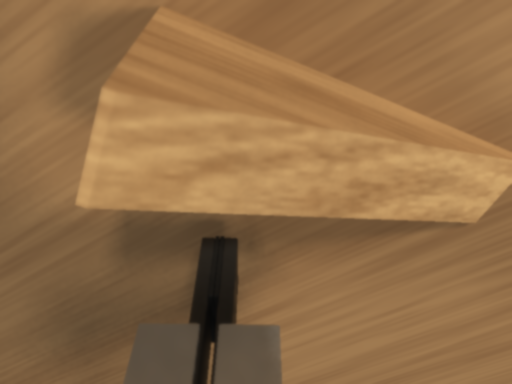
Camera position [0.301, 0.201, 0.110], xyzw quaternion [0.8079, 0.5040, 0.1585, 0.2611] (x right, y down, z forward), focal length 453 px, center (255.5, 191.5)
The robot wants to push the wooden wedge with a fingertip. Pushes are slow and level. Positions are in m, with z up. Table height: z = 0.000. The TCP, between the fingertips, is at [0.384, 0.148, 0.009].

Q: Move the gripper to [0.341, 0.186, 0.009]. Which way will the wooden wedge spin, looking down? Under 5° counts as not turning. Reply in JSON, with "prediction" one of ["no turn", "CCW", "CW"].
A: {"prediction": "CW"}

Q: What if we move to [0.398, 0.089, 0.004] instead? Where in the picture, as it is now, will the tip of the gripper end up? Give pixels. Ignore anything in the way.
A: [99, 325]
